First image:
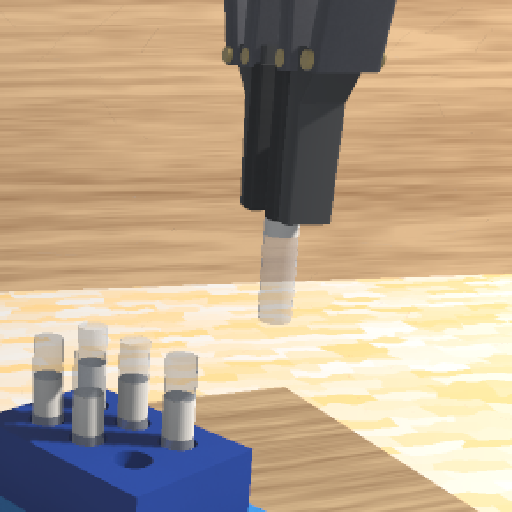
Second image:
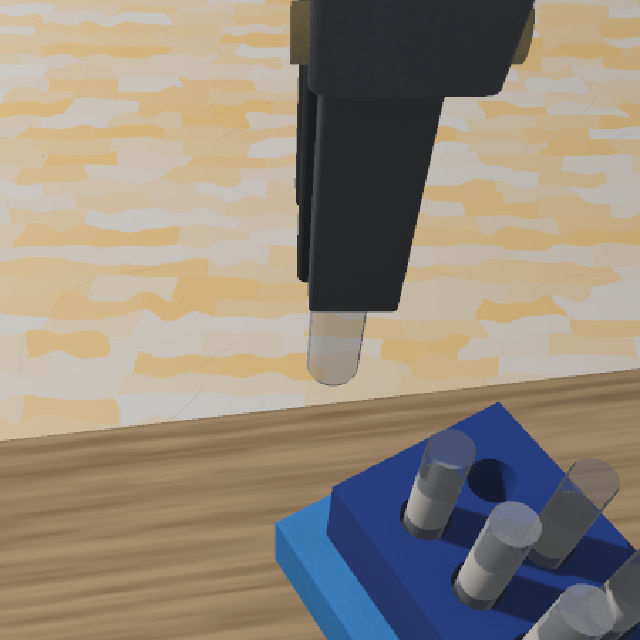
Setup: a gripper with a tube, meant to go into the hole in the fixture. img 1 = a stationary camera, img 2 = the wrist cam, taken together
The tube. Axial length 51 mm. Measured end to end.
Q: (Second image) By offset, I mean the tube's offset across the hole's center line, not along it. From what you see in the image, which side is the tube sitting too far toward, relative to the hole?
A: The left

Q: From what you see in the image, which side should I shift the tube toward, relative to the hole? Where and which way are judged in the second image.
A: The right

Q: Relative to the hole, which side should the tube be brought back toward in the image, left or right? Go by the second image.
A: Right

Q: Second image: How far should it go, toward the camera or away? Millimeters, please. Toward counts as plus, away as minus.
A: -13.9 mm

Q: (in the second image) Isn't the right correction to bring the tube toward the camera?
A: No

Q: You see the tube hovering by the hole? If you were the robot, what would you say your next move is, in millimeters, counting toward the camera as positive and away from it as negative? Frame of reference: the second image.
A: -13.9 mm
